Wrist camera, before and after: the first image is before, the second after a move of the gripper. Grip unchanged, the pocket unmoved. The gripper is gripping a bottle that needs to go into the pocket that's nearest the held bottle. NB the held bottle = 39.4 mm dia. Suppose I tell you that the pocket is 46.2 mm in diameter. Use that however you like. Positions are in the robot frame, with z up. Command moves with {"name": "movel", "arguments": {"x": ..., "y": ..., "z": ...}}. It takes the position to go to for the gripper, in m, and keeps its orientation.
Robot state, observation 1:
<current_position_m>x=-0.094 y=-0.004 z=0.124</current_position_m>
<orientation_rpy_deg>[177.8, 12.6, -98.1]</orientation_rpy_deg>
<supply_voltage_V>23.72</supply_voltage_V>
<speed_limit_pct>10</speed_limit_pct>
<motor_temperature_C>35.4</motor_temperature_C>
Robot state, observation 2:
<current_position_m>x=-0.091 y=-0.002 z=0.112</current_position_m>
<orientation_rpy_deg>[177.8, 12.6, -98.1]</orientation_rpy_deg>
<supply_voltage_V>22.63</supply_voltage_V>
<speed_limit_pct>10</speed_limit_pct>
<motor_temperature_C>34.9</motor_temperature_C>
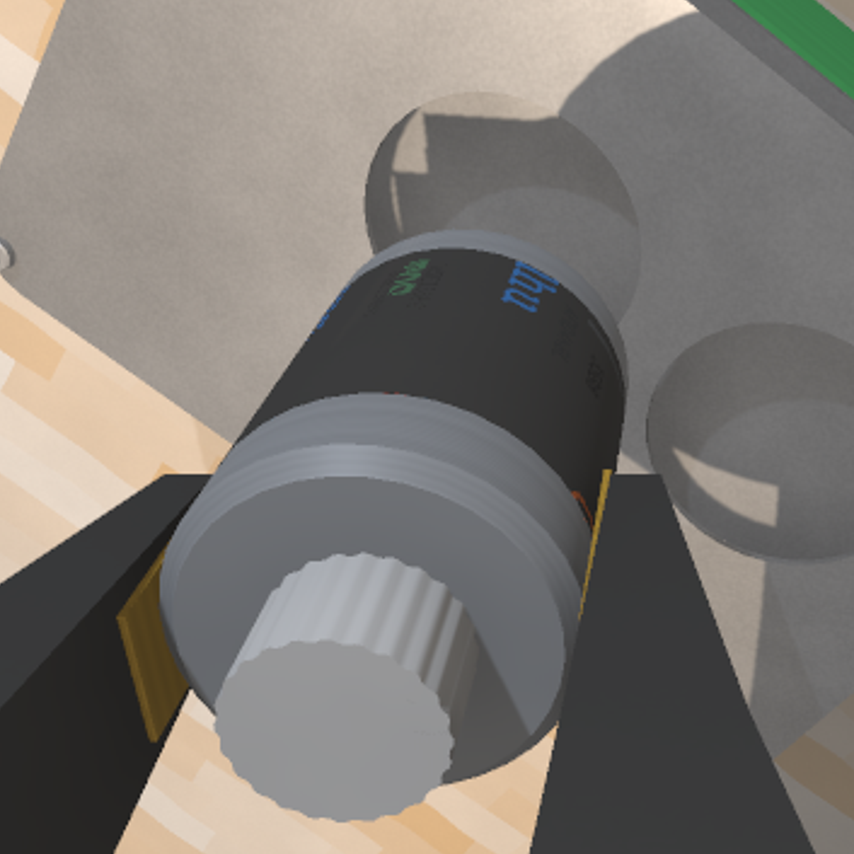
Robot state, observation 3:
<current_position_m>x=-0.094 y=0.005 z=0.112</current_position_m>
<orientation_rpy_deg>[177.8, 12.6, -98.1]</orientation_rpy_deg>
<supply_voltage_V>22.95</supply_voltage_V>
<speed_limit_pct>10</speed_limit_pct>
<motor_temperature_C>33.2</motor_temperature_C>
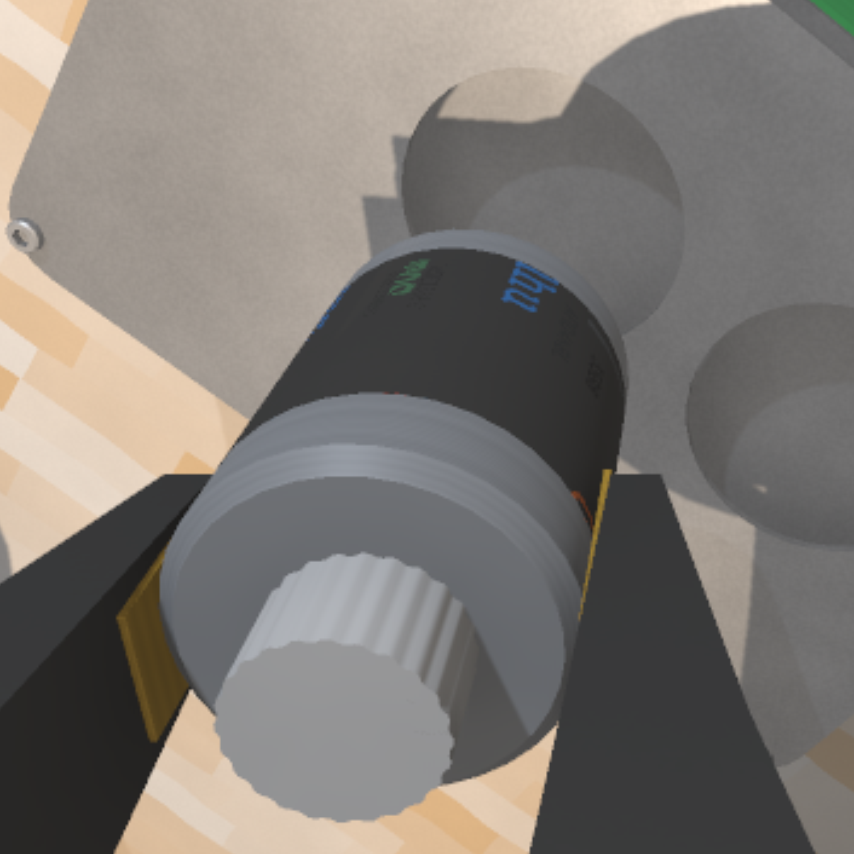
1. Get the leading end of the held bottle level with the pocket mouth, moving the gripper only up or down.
{"name": "movel", "arguments": {"x": -0.094, "y": 0.005, "z": 0.074}}
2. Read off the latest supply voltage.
22.95 V
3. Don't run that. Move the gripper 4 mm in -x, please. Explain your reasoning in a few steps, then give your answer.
Now at x=-0.094 y=0.005 z=0.112
Move by x=-0.004 y=0.000 z=0.000
x: -0.094 - 0.004 = -0.098
y: 0.005 + 0.000 = 0.005
z: 0.112 + 0.000 = 0.112
Final answer: {"name": "movel", "arguments": {"x": -0.098, "y": 0.005, "z": 0.112}}
